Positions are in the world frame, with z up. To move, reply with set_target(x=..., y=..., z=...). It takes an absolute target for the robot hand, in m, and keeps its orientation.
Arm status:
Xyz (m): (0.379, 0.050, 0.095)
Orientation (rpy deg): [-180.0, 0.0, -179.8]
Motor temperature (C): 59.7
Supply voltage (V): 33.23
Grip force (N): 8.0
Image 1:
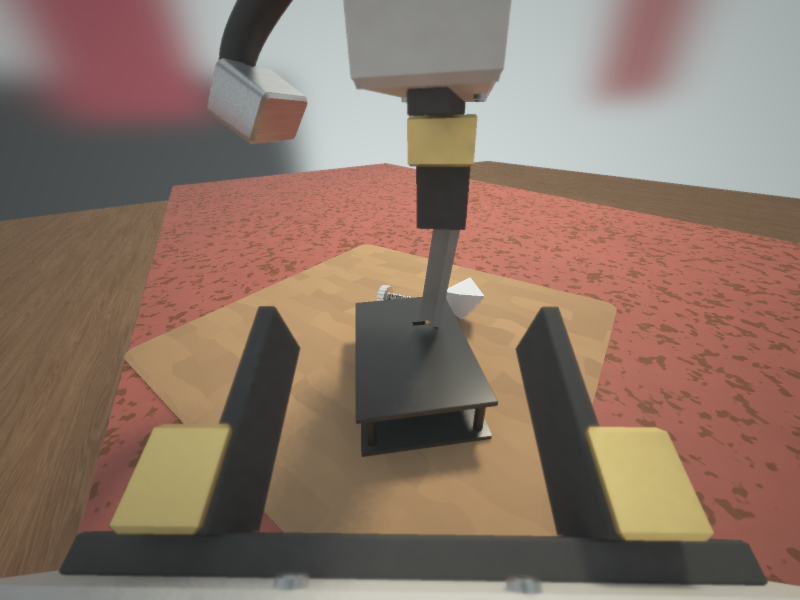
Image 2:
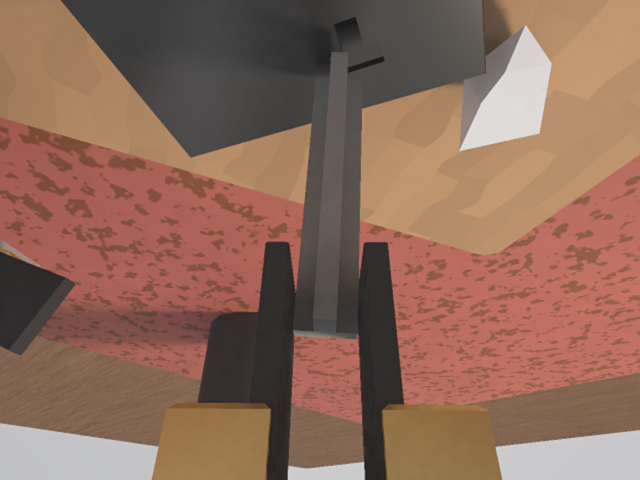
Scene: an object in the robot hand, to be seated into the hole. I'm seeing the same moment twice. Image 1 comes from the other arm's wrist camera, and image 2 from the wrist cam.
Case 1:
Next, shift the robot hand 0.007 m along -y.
set_target(x=0.379, y=0.043, z=0.095)
